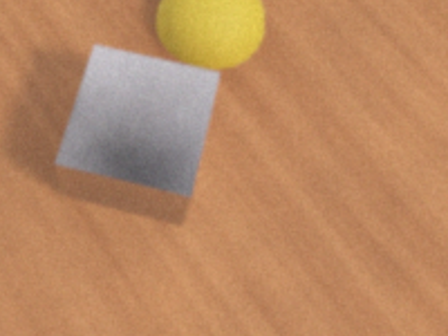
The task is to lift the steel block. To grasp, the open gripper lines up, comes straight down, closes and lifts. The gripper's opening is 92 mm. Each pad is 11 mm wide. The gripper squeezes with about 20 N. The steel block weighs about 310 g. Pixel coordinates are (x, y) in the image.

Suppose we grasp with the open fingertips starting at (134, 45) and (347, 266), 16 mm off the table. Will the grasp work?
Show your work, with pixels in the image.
Way in: clear.
The fingers overlap it by 9 mm from their tips.
They meet a corner or a slope.
That's too steep for friction to hold.
Answer: No
